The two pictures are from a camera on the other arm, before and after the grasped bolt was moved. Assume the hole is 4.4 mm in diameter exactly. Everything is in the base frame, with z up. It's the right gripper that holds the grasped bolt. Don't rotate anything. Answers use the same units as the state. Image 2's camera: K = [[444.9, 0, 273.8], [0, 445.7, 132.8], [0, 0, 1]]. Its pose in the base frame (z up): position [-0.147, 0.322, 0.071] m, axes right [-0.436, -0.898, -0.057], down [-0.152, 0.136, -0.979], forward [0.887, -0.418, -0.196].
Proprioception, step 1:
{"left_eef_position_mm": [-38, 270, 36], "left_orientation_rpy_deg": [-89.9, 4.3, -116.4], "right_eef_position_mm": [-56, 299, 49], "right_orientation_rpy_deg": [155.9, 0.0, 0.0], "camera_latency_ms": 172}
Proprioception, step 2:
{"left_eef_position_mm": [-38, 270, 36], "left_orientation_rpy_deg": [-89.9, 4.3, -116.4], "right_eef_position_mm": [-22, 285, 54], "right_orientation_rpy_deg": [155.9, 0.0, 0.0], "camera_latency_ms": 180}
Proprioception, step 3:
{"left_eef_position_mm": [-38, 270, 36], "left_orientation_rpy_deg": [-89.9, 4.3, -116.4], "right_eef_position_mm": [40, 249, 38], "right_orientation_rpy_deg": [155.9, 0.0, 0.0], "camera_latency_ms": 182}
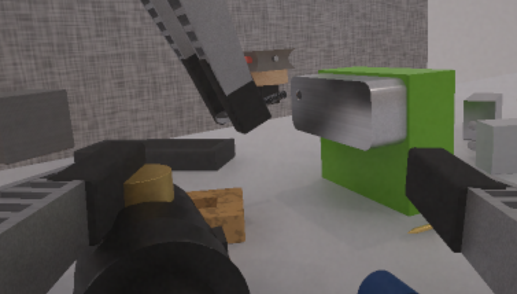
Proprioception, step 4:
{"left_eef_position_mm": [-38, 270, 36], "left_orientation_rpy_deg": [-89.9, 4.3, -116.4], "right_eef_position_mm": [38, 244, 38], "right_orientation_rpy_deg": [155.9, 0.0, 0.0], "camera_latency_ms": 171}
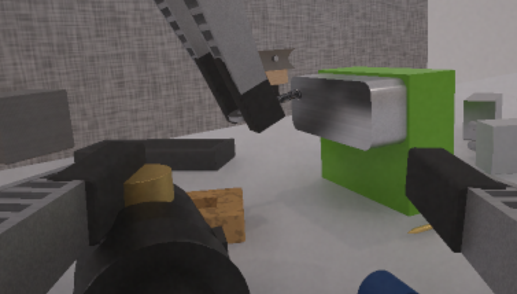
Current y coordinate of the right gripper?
244
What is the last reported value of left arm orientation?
[-89.9, 4.3, -116.4]
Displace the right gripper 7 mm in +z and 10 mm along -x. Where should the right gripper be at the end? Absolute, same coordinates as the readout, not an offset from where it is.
[28, 244, 45]
